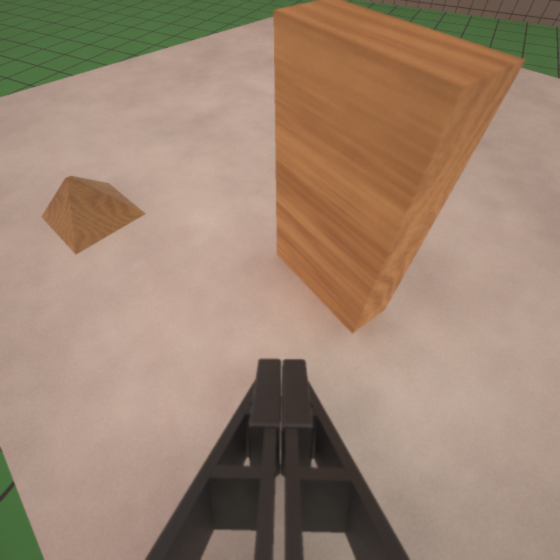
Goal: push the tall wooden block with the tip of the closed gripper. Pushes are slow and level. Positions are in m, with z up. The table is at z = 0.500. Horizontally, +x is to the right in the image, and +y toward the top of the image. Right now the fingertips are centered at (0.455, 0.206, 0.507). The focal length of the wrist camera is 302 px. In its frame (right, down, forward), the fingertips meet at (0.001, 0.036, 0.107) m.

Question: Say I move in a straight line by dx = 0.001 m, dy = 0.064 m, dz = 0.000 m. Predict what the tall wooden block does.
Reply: It slides, and turns clockwise by about 20° (seen from above).

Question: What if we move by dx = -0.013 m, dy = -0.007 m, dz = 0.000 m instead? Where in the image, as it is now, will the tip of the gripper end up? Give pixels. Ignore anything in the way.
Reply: (242, 402)

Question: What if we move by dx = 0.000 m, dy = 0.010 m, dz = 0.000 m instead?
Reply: (281, 354)
